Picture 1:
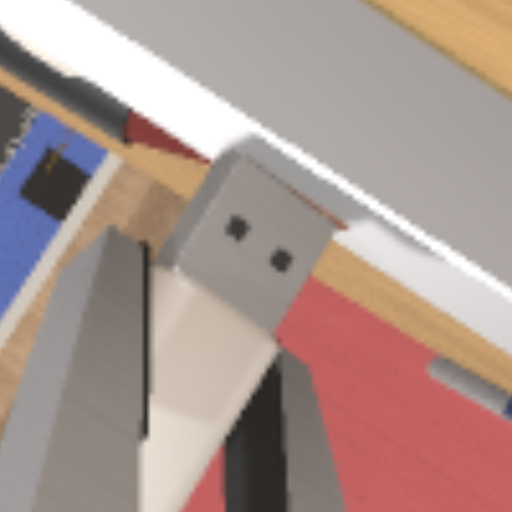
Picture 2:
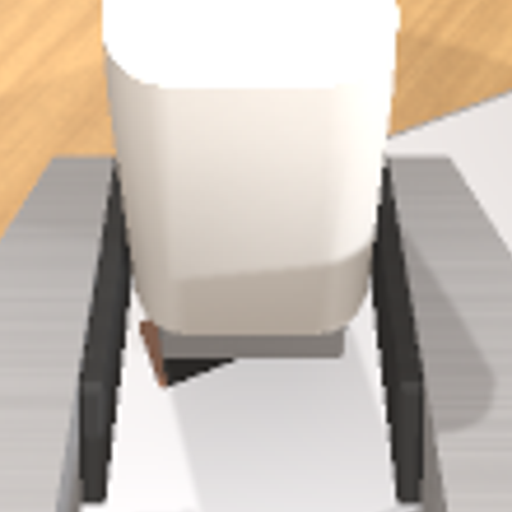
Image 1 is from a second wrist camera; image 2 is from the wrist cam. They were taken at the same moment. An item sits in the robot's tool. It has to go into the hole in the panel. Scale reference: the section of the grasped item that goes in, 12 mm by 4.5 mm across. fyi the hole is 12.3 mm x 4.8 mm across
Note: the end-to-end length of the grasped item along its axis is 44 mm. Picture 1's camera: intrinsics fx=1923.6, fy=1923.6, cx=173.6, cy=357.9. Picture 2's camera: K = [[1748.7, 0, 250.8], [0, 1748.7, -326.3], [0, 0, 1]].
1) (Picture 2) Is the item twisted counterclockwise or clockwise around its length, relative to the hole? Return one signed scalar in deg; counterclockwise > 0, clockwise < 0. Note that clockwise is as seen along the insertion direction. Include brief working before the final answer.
Across its tip, its midline runs from [162, 325] to [342, 325]
Matched to the hole, that would run from [167, 359] to [334, 292]
So it's rolled about 22° clockwise
Final answer: -22

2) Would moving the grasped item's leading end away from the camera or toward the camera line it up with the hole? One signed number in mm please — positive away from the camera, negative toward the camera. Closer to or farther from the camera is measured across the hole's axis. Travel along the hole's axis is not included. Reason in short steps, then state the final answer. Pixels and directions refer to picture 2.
Picture 2: tip at [252, 325], hole at [234, 322]
Picture 1: tip at [281, 187], hole at [289, 192]
Let g be the gap along the axis, d the offset away from picture 2's camera, and s the offset to the right in picture 2
s ≈ 1.1 mm
In picture 2 it looks -0.3 mm out along the axis: 0.36 g + 0.93 d - 0.01 s = -0.3
In picture 1 it looks 0.1 mm out along the axis: 0.98 g + 0.16 d - 0.08 s = 0.1
Solving: g = 0.3 mm, d = -0.4 mm
Final answer: 0.4

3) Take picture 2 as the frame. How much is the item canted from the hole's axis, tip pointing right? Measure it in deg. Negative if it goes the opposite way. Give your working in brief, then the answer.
Tip at [252, 325]
30 mm back along its center line: [250, 126]
If it were straight, that would be at [251, 114]
The difference has a component of 1.6 px left
At about 18.64 px/mm, that's 1.6 / 18.64 = 0.1 mm
Its tail end leans asin(0.1 / 30) = 0° that way
Final answer: 0
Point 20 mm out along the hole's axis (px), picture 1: [170, 380]
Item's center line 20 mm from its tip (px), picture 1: [163, 378]
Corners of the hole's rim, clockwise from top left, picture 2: [136, 322], [305, 257], [333, 321], [160, 390]
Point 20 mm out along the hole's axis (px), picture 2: [232, 191]
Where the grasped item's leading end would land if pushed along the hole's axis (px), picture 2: [252, 326]
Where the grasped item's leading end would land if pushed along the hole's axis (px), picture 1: [282, 185]

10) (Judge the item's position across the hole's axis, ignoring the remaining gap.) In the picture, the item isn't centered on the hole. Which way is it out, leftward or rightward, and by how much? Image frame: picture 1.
Leftward, 0.9 mm
